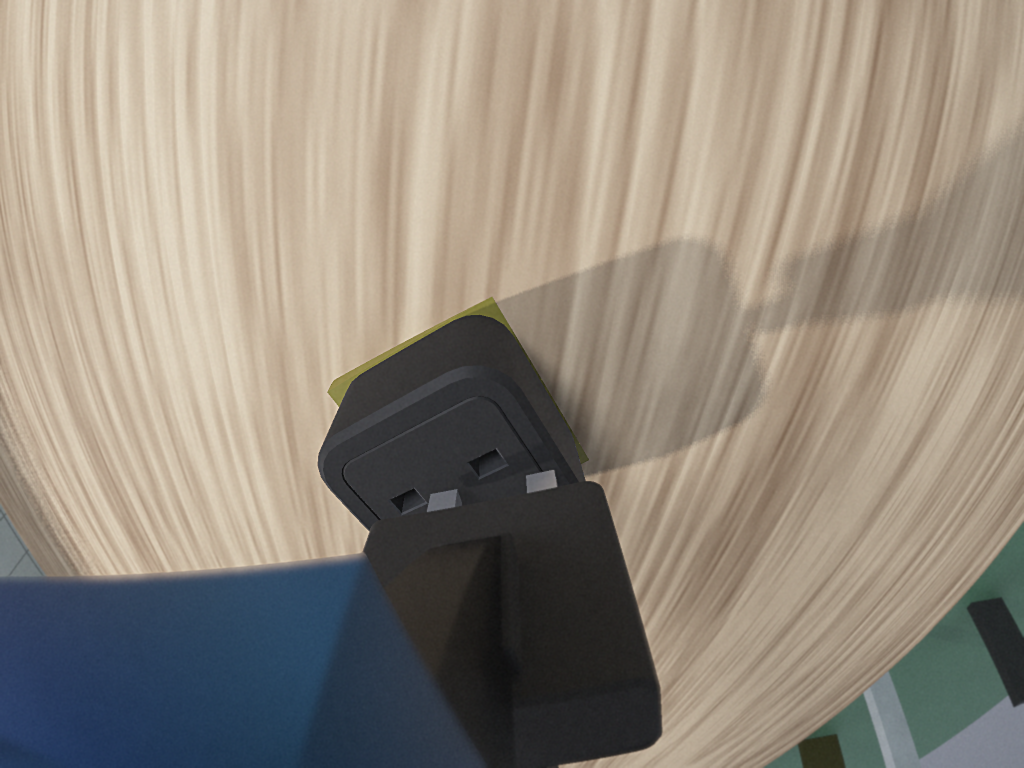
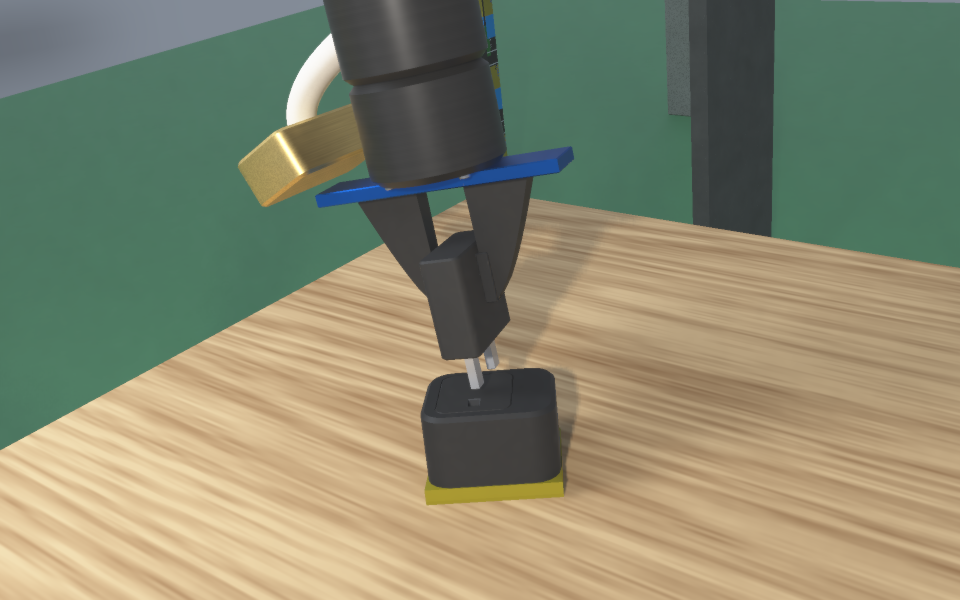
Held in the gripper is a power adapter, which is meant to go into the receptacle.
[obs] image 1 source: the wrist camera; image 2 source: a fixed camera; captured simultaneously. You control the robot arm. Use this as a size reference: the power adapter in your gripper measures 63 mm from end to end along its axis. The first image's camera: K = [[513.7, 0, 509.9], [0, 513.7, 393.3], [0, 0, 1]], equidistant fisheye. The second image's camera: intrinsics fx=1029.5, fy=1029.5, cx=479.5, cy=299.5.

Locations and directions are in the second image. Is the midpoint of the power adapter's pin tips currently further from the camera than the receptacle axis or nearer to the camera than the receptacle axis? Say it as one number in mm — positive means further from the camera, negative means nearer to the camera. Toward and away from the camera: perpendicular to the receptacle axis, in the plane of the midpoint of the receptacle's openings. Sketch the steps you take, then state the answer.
The second image: tip at (486, 376), receptacle at (475, 392)
The first image: tip at (493, 488), receptacle at (446, 483)
Let g be the gap along the axis, d the offset away from the second image's camera, and s the offset to the right in the second image
s ≈ 5.6 mm
In the second image it looks 6.5 mm out along the axis: 0.92 g + 0.39 d = 6.5
In the first image it looks 0.3 mm out along the axis: 0.62 g - 0.52 d + 0.58 s = 0.3
Solving: g = 3.1 mm, d = 9.4 mm
So: 9.4
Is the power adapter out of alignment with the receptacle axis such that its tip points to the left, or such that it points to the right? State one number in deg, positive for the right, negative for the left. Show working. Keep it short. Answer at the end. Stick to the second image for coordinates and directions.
Tip at (486, 376)
50 mm back along its center line: (462, 272)
If it were straight, that would be at (474, 271)
The difference has a component of 12.7 px to the left
At about 2.28 px/mm, that's 12.7 / 2.28 = 5.6 mm
Its tail end leans asin(5.6 / 50) = 6° that way, so its tip points to the right
So: 6
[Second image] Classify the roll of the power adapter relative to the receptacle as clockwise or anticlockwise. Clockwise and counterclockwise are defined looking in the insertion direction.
clockwise
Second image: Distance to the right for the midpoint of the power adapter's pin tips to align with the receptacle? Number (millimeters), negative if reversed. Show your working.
Tip at (486, 376), receptacle at (475, 392)
Gap along the axis ≈ 3.1 mm
Pushed straight in, it lands at (486, 383)
Its miss has a component of 12.4 px to the right
Scale that way ≈ 2.23 px/mm
Offset = 12.4 / 2.23 = 5.6 mm
So: -5.6
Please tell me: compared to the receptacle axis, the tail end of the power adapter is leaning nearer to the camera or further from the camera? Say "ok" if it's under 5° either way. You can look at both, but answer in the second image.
ok
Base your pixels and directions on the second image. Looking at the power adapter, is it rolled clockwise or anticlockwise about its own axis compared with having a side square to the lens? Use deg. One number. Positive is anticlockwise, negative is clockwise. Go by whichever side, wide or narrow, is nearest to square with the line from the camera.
-24
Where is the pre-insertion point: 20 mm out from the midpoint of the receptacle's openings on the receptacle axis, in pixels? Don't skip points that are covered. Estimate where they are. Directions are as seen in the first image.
(441, 545)
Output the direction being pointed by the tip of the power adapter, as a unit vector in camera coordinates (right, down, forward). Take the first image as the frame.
[-0.01, -0.38, 0.92]
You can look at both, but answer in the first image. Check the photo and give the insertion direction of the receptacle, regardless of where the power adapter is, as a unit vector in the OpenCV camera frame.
[-0.06, -0.48, 0.88]
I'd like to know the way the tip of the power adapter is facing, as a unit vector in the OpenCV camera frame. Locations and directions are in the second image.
[0.21, 0.93, 0.29]
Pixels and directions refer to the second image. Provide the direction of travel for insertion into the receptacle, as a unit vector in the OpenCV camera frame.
[0.10, 0.95, 0.31]
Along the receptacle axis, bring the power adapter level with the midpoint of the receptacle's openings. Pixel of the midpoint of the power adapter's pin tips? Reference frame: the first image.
(493, 480)
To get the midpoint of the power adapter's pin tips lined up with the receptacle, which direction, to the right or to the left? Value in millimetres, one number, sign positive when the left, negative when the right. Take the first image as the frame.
10.8
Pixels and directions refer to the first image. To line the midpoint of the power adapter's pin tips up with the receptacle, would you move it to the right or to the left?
left
